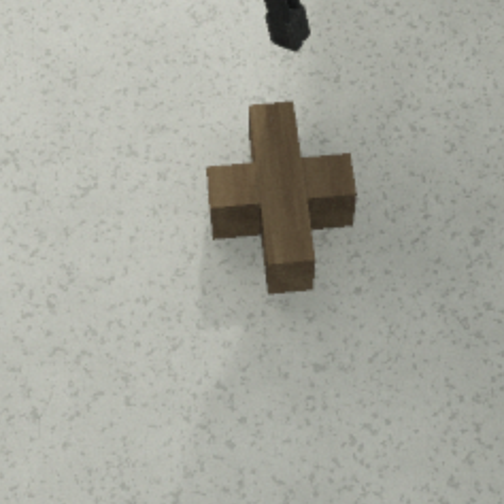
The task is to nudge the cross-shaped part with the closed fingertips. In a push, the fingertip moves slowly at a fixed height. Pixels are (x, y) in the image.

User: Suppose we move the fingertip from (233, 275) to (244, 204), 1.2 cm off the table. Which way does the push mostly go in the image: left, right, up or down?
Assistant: up

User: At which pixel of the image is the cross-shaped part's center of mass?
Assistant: (280, 196)

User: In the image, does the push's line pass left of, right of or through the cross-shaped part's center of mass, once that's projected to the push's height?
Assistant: Left of it

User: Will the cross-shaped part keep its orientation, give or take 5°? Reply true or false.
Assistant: false
